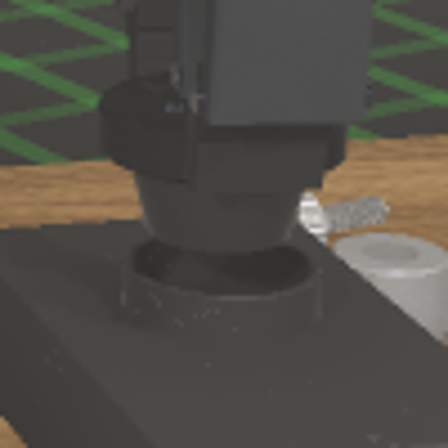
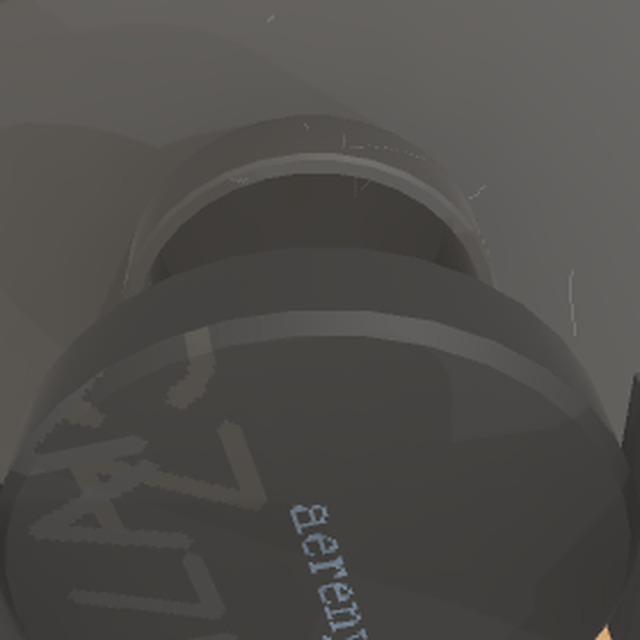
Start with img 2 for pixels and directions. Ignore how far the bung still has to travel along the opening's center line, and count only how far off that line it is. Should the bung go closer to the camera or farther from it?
Closer

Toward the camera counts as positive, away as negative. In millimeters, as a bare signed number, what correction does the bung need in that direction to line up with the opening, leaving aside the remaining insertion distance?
0.8

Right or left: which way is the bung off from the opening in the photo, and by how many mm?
Left, 0.7 mm
